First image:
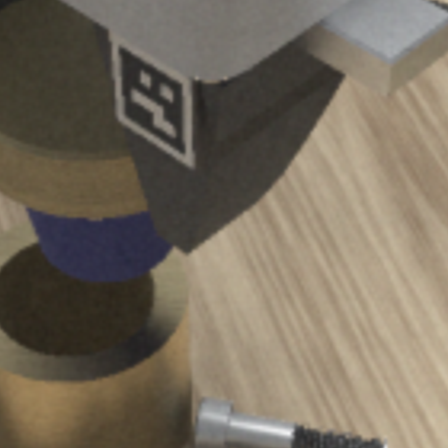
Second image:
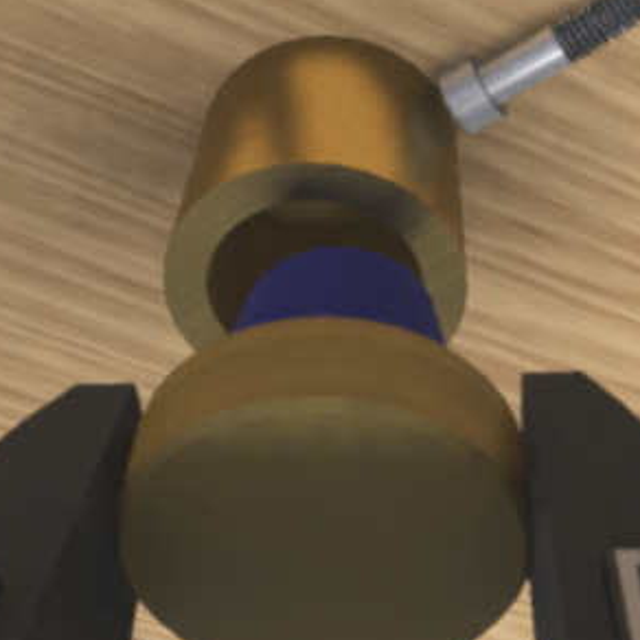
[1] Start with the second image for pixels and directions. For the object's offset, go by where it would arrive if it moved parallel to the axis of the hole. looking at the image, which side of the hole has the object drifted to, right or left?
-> right
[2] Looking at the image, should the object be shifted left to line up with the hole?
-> Yes
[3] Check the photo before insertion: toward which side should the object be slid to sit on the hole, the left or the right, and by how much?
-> The left, 4.1 mm
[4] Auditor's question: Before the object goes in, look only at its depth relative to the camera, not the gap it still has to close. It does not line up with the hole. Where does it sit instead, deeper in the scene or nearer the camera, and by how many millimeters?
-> Nearer the camera, 7.3 mm
